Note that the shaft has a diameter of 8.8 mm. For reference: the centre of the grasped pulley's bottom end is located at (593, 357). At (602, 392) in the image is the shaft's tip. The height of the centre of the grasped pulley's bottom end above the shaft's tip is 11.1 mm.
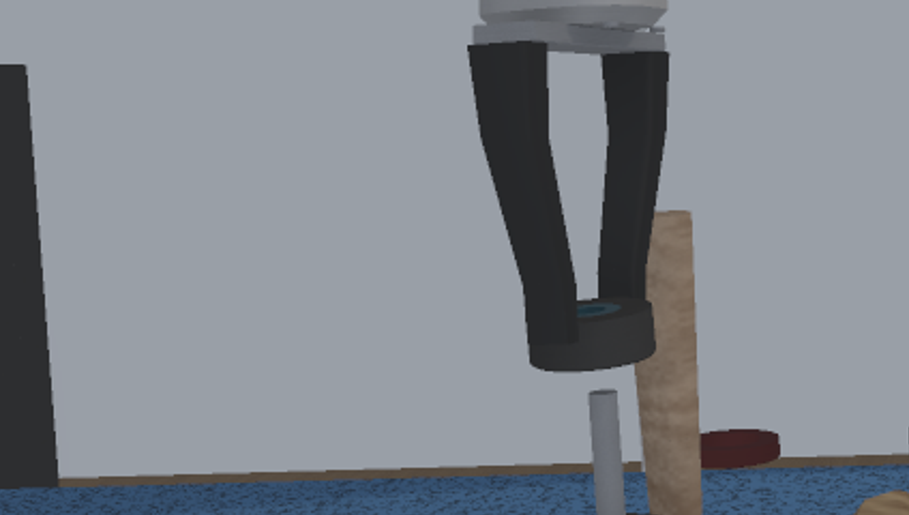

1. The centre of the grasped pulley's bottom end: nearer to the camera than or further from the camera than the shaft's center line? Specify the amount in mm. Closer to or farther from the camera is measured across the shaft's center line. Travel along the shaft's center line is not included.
Unclear from this view: somewhere between 4.0 mm nearer and 12.0 mm further. I'd look again from closer, or from another side.
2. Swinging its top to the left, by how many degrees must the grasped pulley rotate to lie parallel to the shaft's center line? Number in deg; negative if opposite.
-1.4
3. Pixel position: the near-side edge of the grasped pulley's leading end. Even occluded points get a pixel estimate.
(594, 371)
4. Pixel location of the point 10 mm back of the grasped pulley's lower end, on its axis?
(590, 325)
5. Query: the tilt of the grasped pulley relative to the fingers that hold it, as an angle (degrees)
6.2°
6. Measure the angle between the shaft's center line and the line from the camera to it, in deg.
79.9°
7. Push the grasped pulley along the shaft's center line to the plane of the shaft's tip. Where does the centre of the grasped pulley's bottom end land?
(595, 393)
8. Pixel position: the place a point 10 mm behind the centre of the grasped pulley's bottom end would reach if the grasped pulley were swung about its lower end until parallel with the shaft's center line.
(591, 324)
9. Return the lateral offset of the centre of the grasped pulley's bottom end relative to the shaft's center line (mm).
2.9 mm
